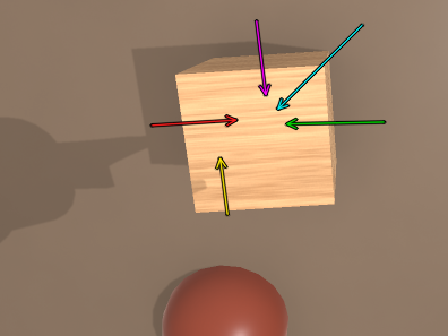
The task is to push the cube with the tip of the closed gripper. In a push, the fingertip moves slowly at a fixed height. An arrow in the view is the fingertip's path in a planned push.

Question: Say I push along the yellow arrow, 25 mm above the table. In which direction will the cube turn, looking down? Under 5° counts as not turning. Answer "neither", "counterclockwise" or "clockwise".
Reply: clockwise
